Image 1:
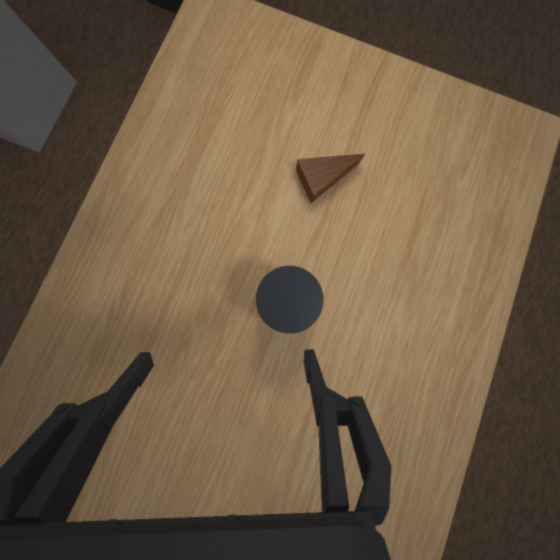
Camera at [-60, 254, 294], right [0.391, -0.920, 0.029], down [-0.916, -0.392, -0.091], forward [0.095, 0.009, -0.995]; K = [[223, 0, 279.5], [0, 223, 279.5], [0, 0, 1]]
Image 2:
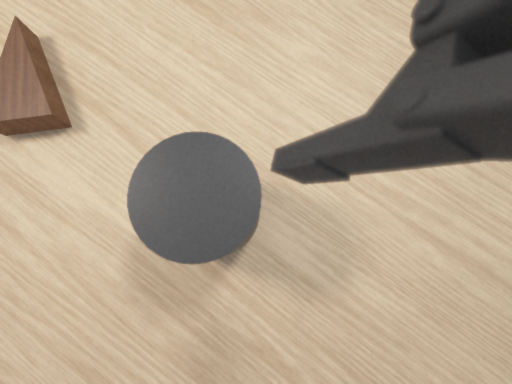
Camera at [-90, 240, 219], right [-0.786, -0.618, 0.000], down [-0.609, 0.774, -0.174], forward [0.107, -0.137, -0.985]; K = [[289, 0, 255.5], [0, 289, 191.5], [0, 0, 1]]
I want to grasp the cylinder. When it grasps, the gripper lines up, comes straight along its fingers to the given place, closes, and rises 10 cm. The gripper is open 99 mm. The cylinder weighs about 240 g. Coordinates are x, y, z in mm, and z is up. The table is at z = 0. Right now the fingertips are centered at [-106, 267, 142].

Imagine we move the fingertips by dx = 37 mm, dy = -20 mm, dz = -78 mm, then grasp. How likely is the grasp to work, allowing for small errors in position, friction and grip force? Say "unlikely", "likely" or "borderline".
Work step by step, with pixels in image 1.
Open fingertips: [228, 312] and [325, 311]
Their height above the table: 64 mm
Way in: clear.
The fingers overlap it by 24 mm from their tips.
Width at the pads: 61 mm
Once gripped, the pads press on it about 20° from head-on.
Weight: about 240 g
Center of mass: [287, 299]
The pads can hold that.
Answer: likely
